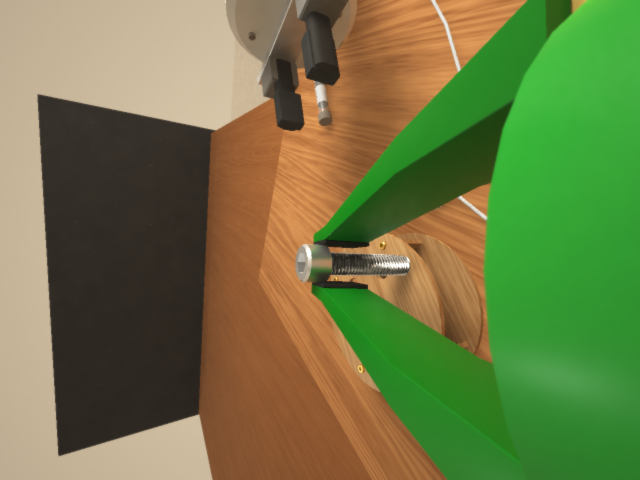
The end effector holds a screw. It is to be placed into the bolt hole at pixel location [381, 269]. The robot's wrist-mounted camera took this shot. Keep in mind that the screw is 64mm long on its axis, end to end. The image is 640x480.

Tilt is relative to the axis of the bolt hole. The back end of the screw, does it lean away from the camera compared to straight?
Yes

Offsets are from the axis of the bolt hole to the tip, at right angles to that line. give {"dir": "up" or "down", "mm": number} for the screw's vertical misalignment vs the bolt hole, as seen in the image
{"dir": "up", "mm": 1}

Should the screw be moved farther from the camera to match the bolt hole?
Yes

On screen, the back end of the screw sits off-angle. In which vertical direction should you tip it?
Down
